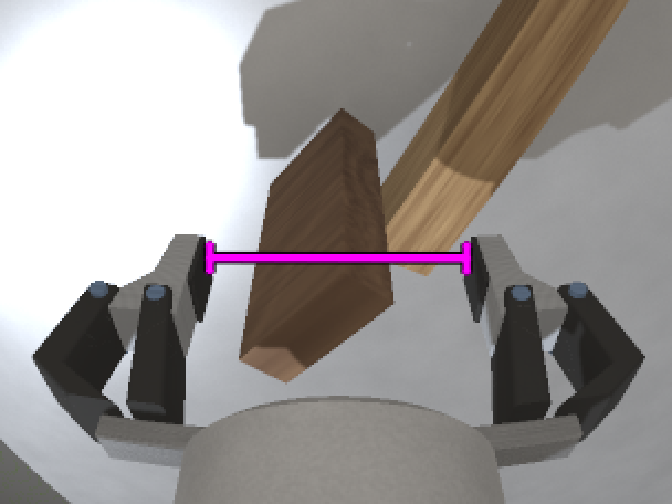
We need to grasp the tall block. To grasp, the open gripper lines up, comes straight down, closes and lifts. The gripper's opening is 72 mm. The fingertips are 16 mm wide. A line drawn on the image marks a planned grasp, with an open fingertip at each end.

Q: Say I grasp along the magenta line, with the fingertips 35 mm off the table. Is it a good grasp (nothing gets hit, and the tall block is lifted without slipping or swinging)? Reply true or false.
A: true
